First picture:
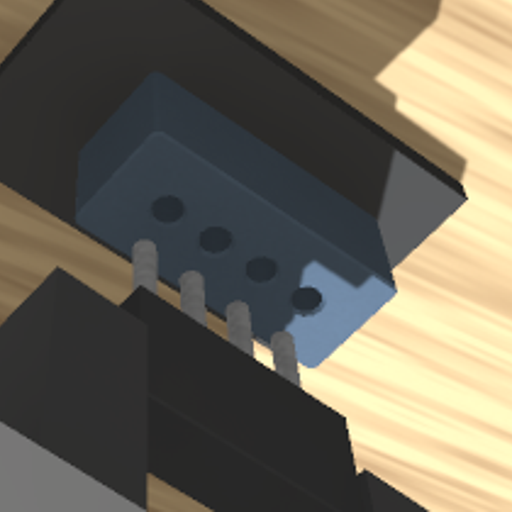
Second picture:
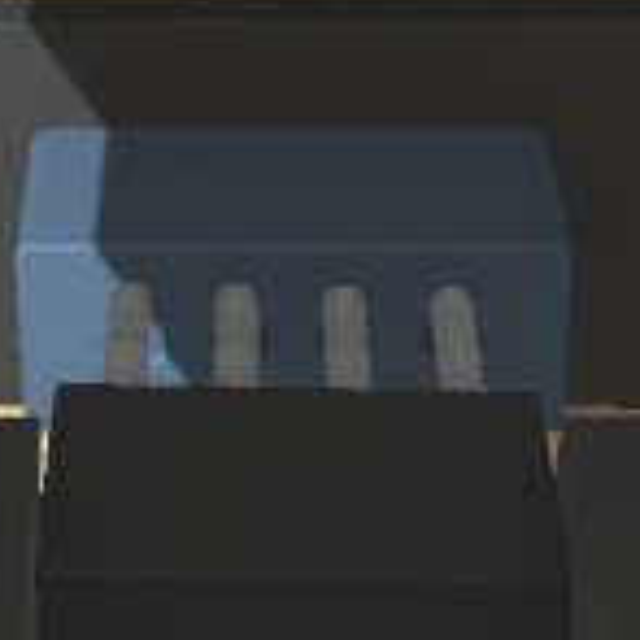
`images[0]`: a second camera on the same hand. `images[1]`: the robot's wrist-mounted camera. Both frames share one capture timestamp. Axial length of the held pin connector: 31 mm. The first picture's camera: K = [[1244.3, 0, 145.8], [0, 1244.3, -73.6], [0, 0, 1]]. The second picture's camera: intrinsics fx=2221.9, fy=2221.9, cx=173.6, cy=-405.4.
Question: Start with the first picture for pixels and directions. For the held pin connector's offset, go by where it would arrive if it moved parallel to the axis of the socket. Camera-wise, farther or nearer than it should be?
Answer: Farther
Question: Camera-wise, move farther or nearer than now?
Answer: Nearer
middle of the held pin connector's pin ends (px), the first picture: [214, 295]
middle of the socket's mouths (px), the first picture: [238, 257]
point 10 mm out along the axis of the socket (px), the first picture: [245, 309]
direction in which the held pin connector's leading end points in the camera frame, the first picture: [-0.01, -0.41, 0.91]
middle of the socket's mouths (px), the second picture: [293, 343]
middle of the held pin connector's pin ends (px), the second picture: [289, 302]
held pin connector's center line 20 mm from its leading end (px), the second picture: [296, 501]
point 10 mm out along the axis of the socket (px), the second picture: [296, 437]
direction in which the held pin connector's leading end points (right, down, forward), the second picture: [0.03, -0.37, 0.93]
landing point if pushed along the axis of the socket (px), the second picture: [289, 284]
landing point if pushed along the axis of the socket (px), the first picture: [213, 285]
